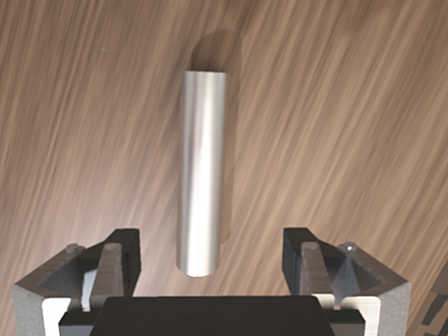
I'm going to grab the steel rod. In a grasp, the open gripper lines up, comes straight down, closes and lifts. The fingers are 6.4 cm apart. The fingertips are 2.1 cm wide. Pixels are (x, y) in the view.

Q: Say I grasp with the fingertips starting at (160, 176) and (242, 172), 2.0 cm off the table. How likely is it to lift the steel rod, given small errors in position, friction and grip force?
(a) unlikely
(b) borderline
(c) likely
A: b
